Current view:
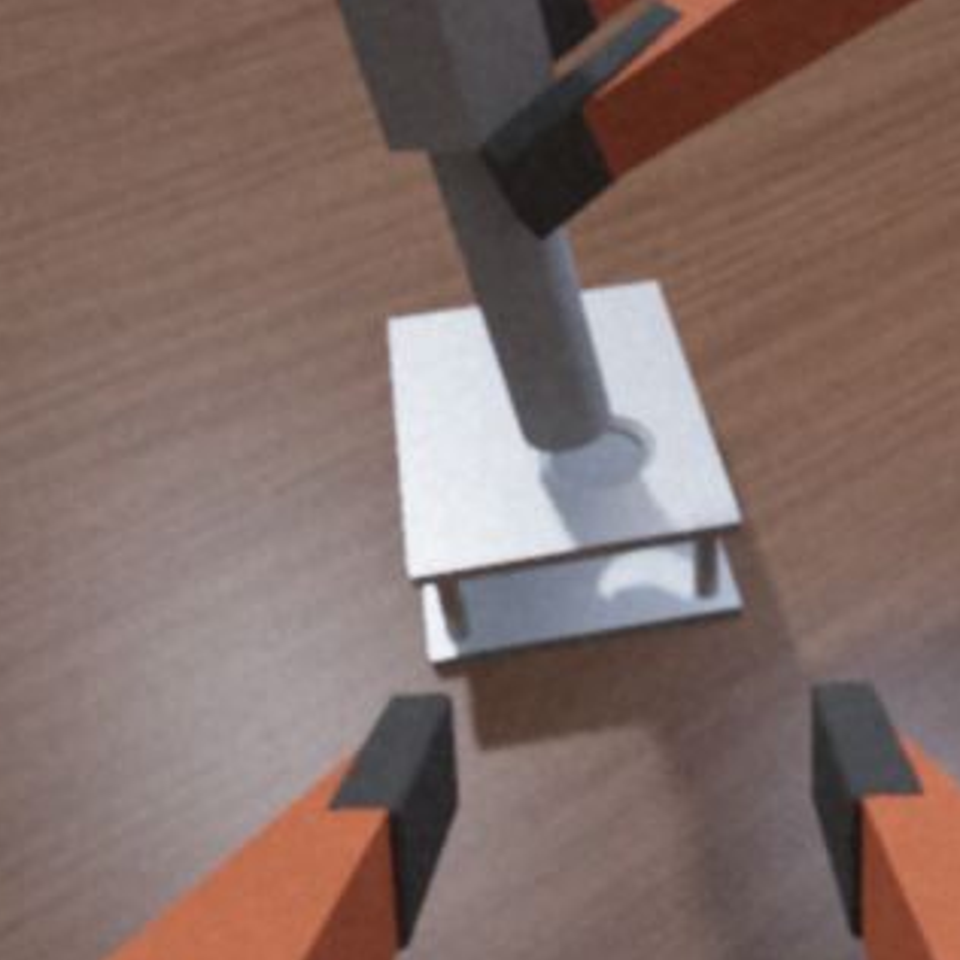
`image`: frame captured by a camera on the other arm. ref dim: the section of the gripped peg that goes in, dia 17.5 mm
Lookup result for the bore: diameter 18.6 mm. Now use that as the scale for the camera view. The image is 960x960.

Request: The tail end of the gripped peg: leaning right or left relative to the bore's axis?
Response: left
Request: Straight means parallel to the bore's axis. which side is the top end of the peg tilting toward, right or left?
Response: left
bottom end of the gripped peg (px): [566, 422]
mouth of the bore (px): [597, 449]
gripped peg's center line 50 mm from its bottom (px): [493, 178]
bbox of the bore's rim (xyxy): [548, 419, 646, 482]
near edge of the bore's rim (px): [601, 481]
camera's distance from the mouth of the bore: 25.0 cm
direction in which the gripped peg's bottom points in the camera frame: [0.18, 0.70, 0.69]
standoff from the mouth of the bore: 8.0 mm
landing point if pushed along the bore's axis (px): [570, 455]
